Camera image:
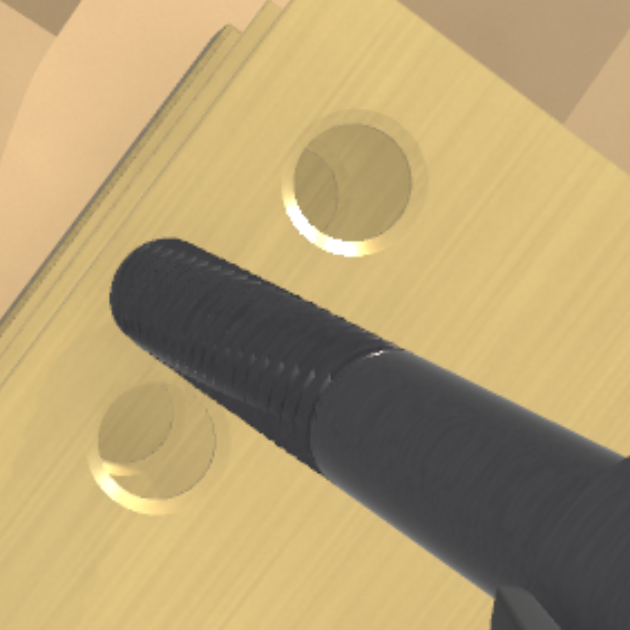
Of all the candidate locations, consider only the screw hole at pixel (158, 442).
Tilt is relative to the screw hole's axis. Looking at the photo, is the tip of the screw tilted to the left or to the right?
To the left.

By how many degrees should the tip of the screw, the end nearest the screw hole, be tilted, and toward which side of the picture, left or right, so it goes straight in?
16° to the right

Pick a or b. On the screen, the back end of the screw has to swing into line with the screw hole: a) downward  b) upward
b

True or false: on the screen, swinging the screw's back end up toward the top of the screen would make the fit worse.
False

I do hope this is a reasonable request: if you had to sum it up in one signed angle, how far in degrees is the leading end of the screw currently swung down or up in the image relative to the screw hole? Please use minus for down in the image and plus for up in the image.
+14°

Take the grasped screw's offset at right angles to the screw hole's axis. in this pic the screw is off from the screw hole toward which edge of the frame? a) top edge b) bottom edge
a

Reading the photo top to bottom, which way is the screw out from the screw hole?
Toward the top

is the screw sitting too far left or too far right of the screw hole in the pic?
too far left
